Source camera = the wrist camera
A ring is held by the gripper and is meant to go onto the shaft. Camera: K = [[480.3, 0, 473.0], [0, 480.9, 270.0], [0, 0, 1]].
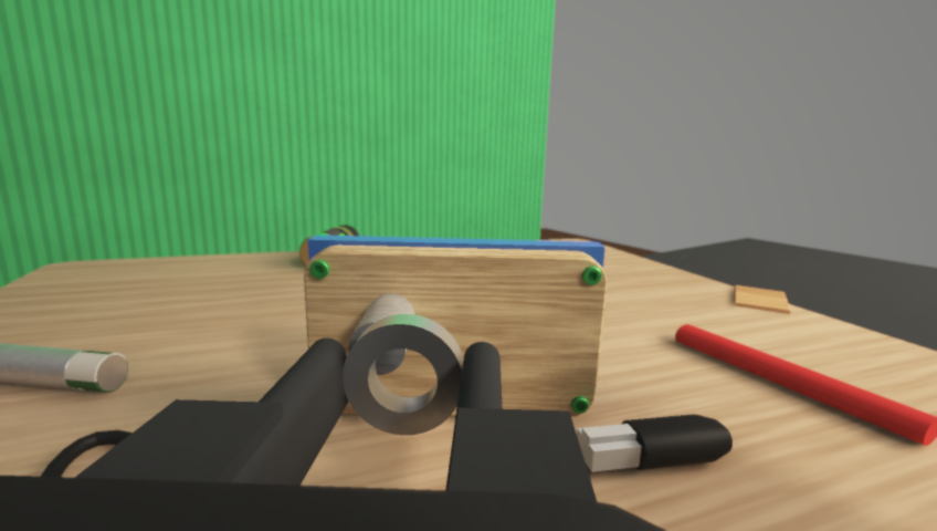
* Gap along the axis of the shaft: 8 mm
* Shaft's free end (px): (377, 349)
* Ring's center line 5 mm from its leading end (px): (404, 376)
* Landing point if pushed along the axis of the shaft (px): (411, 354)
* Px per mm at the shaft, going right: 3.8
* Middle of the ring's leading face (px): (407, 367)
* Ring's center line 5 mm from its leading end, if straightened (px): (405, 376)
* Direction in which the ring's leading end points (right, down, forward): [0.04, -0.23, 0.97]
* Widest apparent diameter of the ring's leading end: 113 px
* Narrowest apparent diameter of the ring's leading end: 104 px
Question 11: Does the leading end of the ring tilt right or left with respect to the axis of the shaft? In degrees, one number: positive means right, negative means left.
+3.4
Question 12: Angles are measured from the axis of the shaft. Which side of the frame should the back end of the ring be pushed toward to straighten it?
Right
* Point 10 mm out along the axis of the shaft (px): (370, 365)
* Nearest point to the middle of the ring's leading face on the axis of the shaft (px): (371, 362)
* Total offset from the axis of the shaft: 9 mm
